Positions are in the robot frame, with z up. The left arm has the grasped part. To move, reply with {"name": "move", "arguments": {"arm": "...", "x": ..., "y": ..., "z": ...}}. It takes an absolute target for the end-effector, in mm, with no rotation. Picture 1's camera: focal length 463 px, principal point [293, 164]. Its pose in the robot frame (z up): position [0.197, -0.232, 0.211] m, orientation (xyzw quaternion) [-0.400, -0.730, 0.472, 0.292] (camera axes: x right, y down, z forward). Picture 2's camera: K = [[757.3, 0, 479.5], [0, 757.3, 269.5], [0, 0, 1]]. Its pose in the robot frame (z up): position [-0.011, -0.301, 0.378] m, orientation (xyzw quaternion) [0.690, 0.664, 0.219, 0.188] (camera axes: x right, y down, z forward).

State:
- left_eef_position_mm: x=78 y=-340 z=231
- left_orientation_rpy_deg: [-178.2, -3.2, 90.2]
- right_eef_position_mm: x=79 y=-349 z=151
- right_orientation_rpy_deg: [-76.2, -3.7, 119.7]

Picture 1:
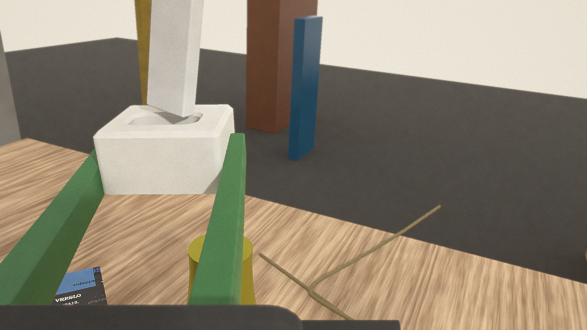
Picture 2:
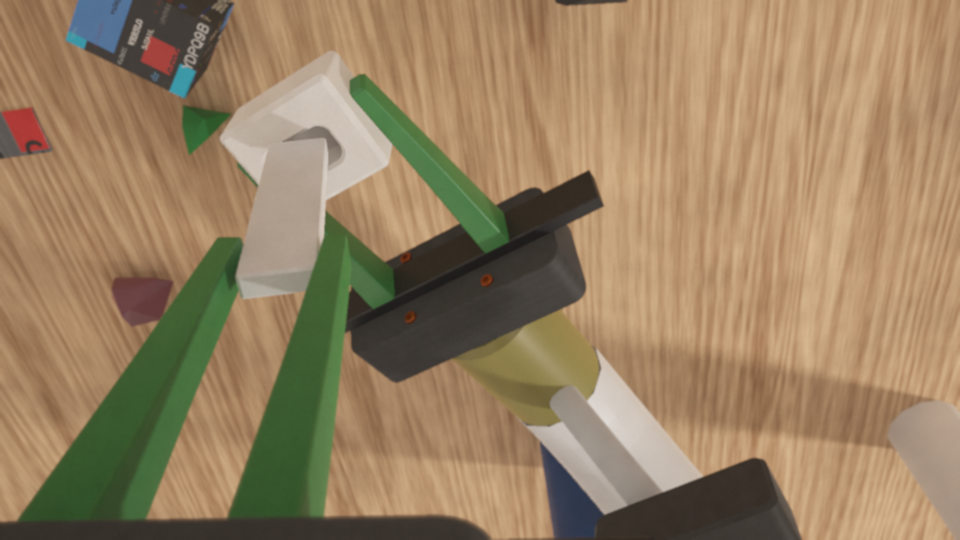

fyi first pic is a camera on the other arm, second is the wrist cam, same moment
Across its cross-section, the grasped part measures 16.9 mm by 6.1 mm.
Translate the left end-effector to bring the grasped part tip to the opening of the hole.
{"name": "move", "arguments": {"arm": "left", "x": 82, "y": -339, "z": 229}}
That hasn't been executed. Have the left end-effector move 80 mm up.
{"name": "move", "arguments": {"arm": "left", "x": 78, "y": -340, "z": 311}}
